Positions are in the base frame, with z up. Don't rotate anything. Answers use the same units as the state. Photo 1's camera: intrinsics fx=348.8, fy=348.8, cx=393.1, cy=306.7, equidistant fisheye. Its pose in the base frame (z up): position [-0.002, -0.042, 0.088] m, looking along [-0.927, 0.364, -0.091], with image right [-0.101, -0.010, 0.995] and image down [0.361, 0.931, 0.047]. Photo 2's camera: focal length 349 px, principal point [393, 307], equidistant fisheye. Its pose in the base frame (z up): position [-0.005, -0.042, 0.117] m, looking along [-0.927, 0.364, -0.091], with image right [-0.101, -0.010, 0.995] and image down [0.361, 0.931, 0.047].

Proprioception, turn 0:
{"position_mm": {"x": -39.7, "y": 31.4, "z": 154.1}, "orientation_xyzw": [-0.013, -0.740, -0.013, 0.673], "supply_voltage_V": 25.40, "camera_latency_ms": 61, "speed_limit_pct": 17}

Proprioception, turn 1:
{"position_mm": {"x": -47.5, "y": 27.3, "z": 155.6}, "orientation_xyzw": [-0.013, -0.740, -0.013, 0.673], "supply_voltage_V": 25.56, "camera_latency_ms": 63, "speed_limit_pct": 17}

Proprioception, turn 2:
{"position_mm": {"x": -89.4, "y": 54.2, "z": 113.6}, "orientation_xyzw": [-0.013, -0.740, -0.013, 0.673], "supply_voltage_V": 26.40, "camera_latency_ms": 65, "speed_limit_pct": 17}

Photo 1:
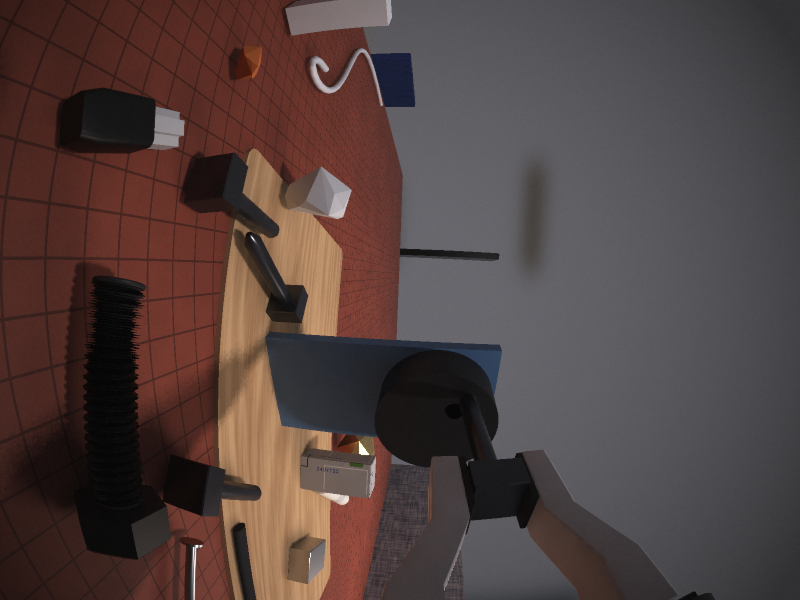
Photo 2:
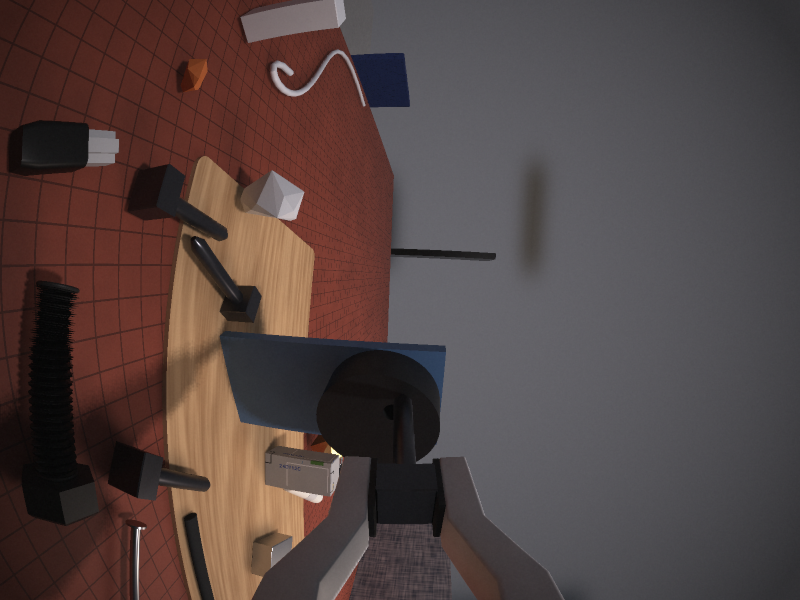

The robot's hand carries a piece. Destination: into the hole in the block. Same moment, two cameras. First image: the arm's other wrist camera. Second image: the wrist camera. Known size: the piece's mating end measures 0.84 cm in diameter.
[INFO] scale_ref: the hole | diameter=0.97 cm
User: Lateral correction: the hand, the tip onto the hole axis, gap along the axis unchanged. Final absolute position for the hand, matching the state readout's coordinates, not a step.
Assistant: {"x": -89.4, "y": 64.3, "z": 109.1}
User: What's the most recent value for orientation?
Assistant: [-0.013, -0.740, -0.013, 0.673]
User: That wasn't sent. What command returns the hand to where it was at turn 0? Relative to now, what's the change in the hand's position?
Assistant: {"x": 49.7, "y": -22.8, "z": 40.5}
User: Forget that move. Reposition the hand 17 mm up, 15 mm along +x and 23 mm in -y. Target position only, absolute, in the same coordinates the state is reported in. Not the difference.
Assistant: {"x": -74.4, "y": 31.2, "z": 130.6}
